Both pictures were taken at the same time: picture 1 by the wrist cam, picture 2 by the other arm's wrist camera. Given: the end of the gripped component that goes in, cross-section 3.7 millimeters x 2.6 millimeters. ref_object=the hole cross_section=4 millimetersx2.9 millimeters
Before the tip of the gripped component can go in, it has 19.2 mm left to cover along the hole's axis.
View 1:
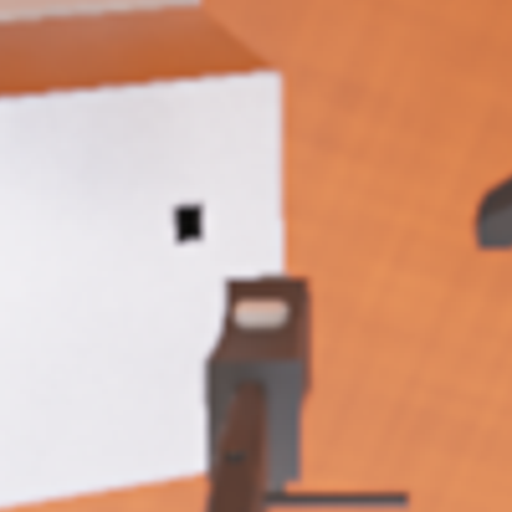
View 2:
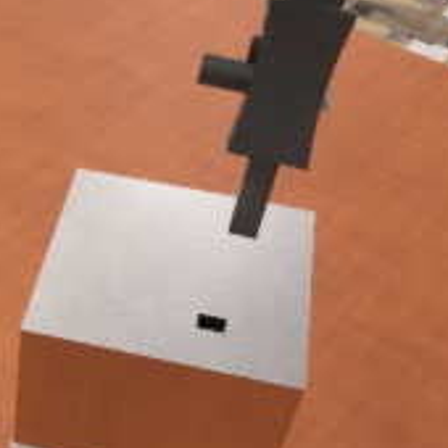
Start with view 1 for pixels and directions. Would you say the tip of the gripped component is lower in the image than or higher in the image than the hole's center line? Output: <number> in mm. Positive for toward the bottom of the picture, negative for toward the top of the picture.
-0.3

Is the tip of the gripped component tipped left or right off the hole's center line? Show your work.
Tip at [274, 289]
30 mm back along its center line: [251, 430]
If it were straight, that would be at [400, 436]
The difference has a component of 140.9 px left
At about 13.03 px/mm, that's 140.9 / 13.03 = 10.8 mm
Its back end leans asin(10.8 / 30) = 21° that way, so its tip points right
Answer: right

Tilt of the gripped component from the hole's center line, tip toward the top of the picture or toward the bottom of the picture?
down

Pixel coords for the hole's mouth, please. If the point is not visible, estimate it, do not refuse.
[188, 223]

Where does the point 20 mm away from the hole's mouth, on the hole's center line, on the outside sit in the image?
[251, 300]

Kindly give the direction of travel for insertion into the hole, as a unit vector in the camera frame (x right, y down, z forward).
[-0.36, -0.35, 0.86]

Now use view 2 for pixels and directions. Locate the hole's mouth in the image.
[211, 323]

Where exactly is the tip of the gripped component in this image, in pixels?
[241, 233]

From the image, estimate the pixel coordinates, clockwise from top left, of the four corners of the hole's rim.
[198, 313], [226, 319], [224, 333], [196, 327]

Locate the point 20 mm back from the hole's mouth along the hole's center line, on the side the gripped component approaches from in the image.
[241, 216]

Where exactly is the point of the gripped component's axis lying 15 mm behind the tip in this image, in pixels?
[276, 119]

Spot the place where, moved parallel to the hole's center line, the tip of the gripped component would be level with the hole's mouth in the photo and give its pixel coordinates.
[212, 334]

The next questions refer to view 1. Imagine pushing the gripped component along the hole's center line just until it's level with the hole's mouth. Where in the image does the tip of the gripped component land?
[212, 216]

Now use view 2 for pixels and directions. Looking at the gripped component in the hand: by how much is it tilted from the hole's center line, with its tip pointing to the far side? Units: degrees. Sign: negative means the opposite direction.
-21

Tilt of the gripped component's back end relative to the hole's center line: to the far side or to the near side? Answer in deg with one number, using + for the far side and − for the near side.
21
